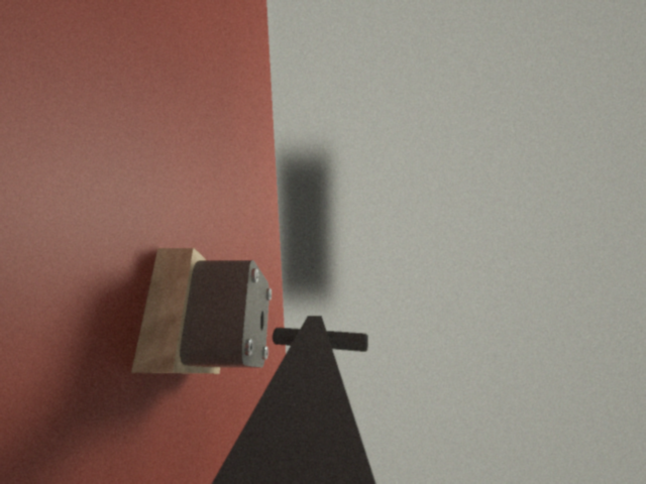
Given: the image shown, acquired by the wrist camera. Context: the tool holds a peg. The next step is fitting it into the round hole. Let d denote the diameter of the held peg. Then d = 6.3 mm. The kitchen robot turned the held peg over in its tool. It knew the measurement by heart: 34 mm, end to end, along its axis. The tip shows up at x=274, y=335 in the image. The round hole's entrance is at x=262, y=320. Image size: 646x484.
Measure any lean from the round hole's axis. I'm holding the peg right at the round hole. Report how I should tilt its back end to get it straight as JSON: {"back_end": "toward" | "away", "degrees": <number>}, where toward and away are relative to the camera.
{"back_end": "away", "degrees": 11}

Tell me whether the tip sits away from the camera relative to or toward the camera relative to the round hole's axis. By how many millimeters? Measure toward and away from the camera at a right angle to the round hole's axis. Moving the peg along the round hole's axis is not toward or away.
Toward, 8.3 mm

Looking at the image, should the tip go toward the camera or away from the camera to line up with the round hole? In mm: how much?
Away, 8.3 mm

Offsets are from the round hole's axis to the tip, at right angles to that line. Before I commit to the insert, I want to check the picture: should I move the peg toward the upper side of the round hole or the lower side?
Move it toward the upper side in the picture.

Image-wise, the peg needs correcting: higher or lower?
Higher

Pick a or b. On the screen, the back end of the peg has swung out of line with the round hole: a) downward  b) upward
a

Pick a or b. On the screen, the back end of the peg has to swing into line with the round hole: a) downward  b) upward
b

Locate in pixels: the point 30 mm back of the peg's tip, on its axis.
x=355, y=341

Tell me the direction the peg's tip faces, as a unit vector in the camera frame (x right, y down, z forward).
[-0.98, -0.01, 0.22]

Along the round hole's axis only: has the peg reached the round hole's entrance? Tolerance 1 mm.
No

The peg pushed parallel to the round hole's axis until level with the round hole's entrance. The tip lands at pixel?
x=257, y=335
